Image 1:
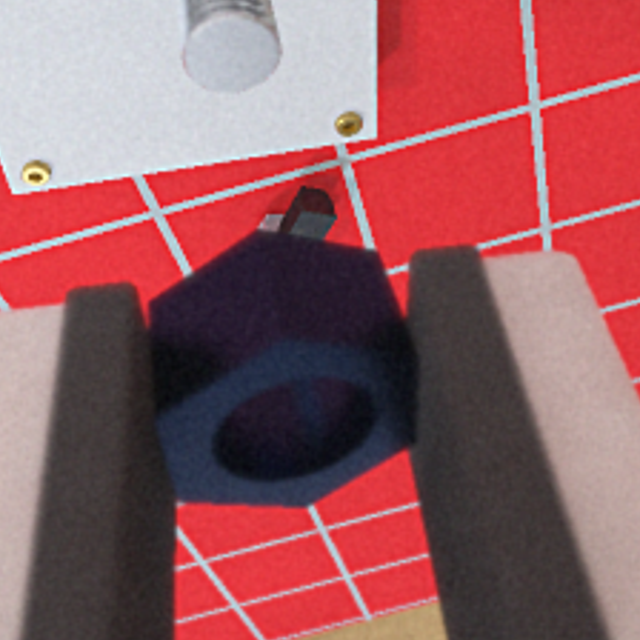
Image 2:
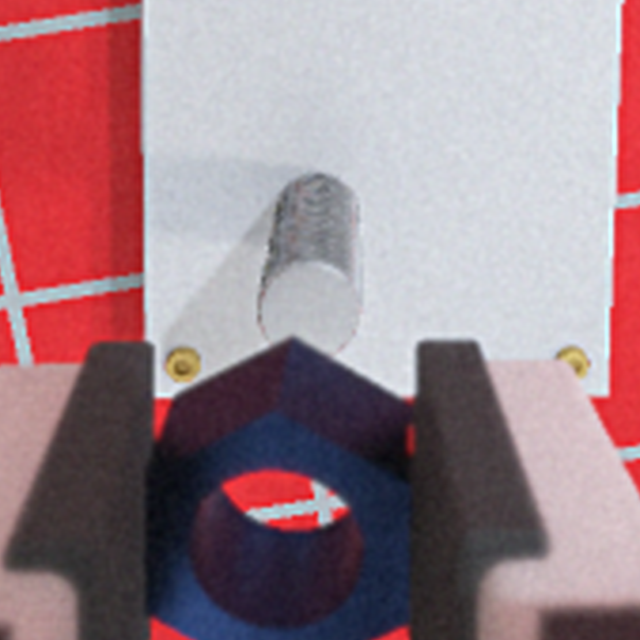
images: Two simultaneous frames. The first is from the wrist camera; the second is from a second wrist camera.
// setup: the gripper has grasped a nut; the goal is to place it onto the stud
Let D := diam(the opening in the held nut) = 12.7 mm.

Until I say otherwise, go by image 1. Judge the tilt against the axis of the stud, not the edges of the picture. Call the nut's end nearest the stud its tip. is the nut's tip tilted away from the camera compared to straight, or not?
yes
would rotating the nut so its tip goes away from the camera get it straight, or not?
no
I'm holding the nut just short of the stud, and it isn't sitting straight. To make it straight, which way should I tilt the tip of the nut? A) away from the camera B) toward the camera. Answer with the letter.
B
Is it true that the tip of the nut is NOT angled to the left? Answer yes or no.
no
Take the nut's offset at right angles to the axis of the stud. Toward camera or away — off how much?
3.2 mm away from the camera.
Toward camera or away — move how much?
3.2 mm toward the camera.
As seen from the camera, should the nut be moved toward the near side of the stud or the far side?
near
